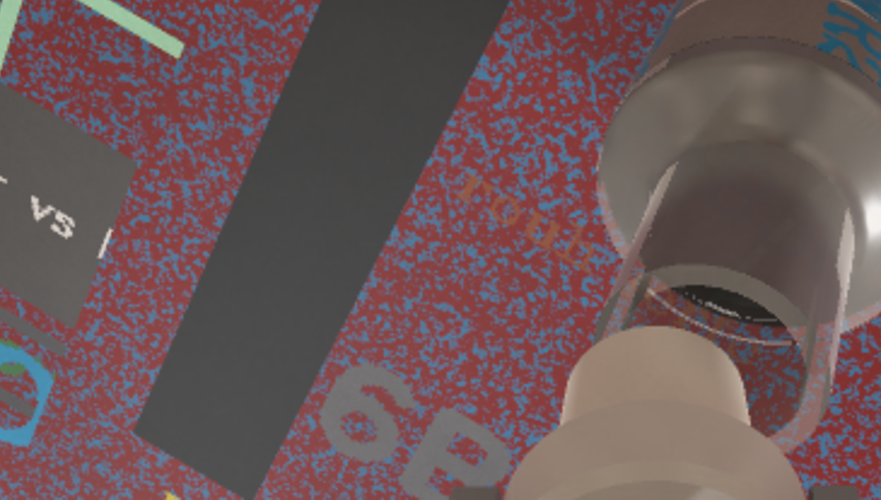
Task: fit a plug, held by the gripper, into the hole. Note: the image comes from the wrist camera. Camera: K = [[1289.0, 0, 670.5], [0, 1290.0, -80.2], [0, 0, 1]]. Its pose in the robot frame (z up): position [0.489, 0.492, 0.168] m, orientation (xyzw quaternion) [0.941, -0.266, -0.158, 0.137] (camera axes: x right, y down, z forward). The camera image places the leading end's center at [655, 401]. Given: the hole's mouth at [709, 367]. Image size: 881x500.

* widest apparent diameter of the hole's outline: 196 px
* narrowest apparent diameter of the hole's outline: 153 px
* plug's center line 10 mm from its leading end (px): [654, 478]
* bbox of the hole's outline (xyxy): [616, 285, 806, 445]
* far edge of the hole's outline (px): [686, 438]
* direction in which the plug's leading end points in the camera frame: [-0.01, -0.33, 0.94]
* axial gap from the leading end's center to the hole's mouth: 3 mm
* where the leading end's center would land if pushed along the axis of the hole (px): [662, 379]
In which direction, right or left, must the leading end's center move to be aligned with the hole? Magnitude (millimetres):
right, 4 mm
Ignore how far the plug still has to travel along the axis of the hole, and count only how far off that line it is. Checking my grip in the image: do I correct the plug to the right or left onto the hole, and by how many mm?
Right, 4 mm
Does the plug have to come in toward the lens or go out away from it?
in
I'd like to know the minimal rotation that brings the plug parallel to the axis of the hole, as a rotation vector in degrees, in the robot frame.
[-6, -12, 0]
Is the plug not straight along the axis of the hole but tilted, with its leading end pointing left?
yes
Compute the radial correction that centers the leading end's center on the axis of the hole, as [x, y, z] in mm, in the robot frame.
[5.2, -0.7, 0.0]
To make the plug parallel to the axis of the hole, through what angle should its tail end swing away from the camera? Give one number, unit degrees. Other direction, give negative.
5
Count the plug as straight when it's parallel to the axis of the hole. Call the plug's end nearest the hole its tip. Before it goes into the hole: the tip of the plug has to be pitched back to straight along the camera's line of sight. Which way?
Toward the lens
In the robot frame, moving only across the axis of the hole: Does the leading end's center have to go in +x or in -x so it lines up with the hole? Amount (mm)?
+x, 5 mm
